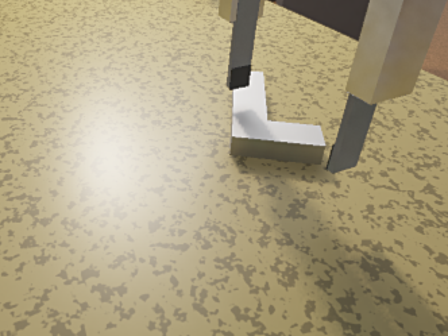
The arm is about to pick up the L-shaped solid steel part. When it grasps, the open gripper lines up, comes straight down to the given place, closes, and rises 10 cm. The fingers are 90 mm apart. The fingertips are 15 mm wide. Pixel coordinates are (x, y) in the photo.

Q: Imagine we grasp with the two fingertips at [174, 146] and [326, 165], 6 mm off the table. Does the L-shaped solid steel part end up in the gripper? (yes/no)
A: no
